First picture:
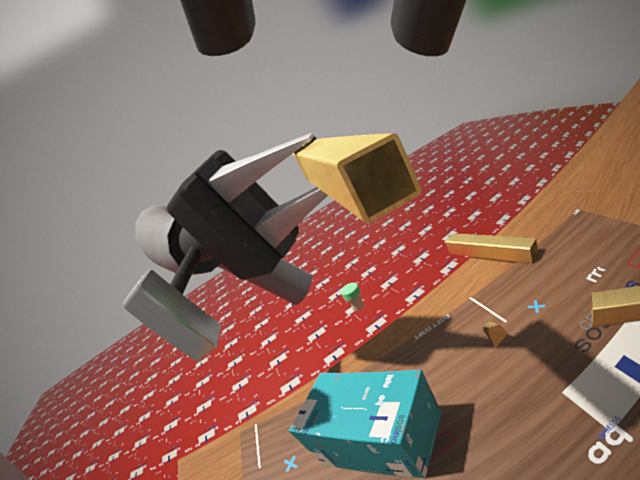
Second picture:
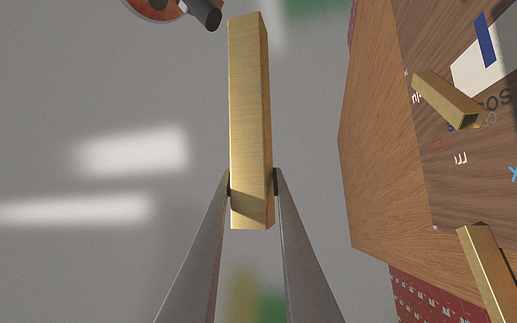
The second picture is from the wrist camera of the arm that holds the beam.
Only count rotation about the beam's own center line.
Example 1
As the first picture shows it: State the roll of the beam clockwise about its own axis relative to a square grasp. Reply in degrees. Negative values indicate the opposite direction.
14
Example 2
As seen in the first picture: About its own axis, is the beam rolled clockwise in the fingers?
yes
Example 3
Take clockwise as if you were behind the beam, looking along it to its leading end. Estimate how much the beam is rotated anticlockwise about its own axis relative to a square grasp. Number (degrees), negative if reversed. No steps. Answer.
14
